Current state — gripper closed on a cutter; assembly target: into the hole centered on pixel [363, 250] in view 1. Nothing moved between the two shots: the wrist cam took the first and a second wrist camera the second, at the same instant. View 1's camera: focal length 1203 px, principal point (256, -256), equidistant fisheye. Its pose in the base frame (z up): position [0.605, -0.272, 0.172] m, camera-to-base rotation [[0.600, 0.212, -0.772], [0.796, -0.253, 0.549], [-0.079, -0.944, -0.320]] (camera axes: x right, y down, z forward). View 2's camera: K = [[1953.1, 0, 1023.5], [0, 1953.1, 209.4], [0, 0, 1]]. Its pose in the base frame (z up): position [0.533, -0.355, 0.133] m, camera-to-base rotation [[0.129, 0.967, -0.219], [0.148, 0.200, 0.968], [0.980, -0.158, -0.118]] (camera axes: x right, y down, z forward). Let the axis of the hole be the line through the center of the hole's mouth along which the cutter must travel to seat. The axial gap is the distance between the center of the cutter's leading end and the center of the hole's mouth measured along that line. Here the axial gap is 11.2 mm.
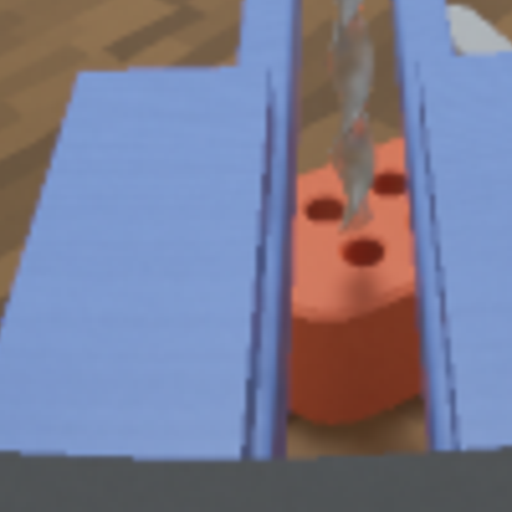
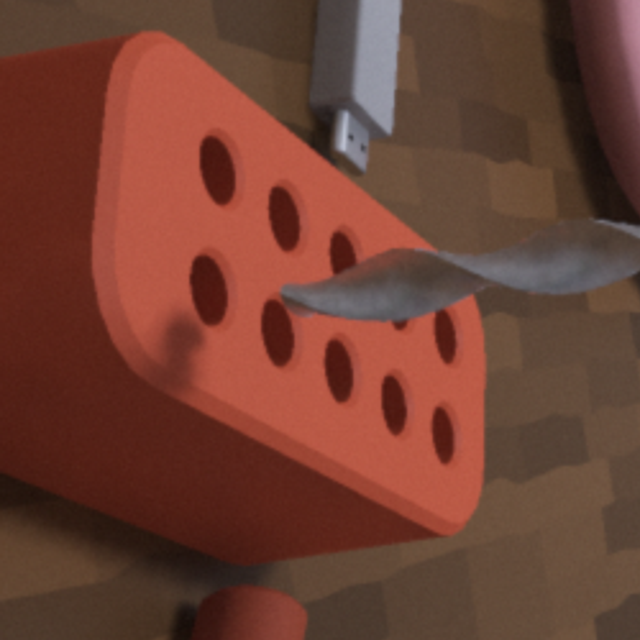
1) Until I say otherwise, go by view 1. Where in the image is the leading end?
(355, 223)
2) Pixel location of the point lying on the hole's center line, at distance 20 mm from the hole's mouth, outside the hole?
(359, 160)
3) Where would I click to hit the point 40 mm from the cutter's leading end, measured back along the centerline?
(347, 14)
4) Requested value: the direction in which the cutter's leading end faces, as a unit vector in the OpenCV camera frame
[0.07, 0.95, 0.31]
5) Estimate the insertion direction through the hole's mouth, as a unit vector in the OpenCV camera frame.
[0.08, 0.94, 0.32]
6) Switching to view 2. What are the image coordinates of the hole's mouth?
(214, 289)
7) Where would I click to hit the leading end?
(297, 300)
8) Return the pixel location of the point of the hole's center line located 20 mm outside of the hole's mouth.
(401, 258)
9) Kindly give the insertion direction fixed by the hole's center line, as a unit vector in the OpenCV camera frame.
[-0.98, 0.16, 0.12]
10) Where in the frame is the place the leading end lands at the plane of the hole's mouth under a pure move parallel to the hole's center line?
(191, 317)
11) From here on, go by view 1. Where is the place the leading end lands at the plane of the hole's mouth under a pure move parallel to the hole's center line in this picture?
(357, 272)
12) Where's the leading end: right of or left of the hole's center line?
Left
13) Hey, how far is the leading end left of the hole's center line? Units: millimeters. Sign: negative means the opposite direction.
1.1
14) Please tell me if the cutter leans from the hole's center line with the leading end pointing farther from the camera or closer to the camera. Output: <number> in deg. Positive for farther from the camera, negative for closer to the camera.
-1
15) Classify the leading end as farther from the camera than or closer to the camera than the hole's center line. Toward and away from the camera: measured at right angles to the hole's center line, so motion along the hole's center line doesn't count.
Closer
